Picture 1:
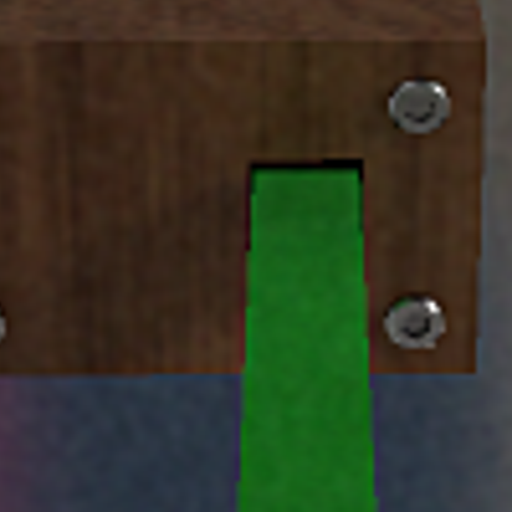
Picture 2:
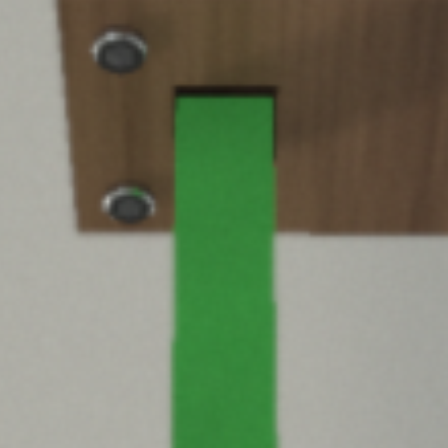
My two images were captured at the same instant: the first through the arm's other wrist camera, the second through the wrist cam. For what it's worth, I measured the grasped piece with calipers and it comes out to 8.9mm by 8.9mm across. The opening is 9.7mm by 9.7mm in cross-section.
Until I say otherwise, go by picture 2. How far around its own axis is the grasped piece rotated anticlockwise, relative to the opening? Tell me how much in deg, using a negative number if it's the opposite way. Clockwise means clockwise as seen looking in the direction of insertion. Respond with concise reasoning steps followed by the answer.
Across its leading end, its midline runs from (177, 131) to (271, 131)
Matched to the opening, that would run from (177, 131) to (271, 131)
So it's rolled about 0°
Answer: 0
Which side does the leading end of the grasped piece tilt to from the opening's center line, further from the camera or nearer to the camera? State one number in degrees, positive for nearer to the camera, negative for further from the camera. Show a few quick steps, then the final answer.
If it were straight, the grasped piece would be seen about 46° from end-on
It's seen about 46° from end-on
Its rear end leans 46 - 46 = 0°
Answer: 0
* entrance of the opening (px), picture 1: (305, 213)
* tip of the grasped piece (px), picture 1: (306, 219)
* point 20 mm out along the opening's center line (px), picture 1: (305, 315)
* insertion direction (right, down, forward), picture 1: [0.00, -0.48, 0.88]
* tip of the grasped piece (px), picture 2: (224, 131)
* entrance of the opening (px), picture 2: (225, 123)
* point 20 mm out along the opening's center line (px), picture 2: (224, 289)
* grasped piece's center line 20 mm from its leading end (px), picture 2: (224, 297)
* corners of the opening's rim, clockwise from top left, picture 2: (172, 85), (278, 85), (276, 160), (174, 160)
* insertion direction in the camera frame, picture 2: [0.00, -0.86, 0.51]
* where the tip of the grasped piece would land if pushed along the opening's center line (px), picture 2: (224, 122)
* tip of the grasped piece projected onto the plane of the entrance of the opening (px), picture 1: (306, 214)
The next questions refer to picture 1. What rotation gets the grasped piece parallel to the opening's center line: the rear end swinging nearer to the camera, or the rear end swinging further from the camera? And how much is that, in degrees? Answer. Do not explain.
0 degrees
